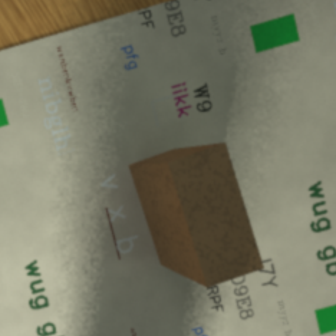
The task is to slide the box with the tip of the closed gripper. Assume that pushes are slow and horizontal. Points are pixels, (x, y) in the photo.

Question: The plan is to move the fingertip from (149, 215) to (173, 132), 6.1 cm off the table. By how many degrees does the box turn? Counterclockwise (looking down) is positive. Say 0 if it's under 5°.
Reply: -17
